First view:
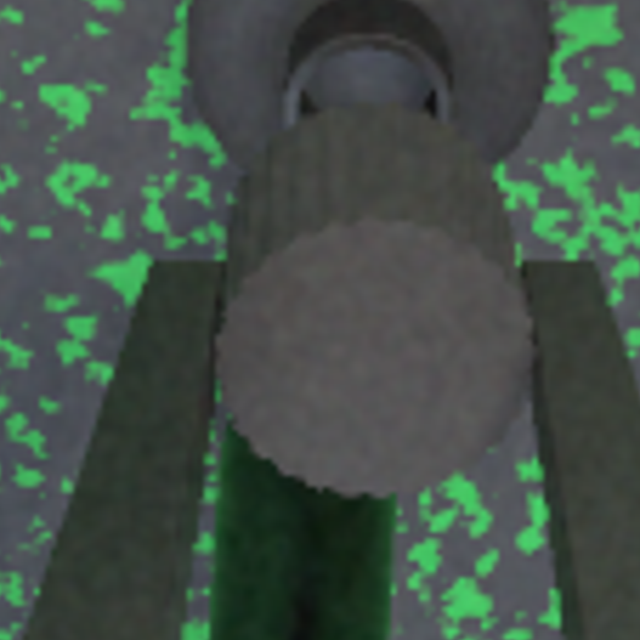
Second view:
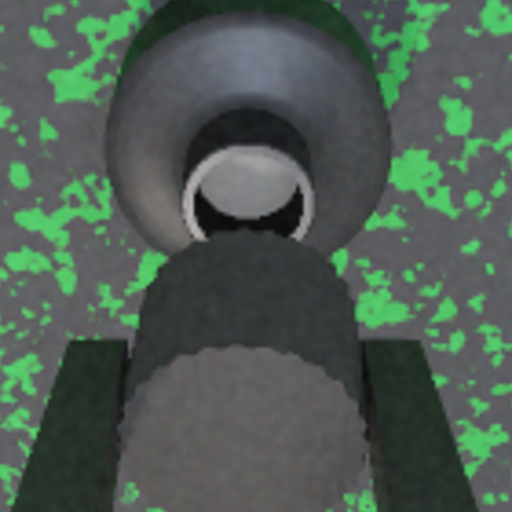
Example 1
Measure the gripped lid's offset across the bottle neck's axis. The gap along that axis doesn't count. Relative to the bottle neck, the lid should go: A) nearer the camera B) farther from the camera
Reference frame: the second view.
A
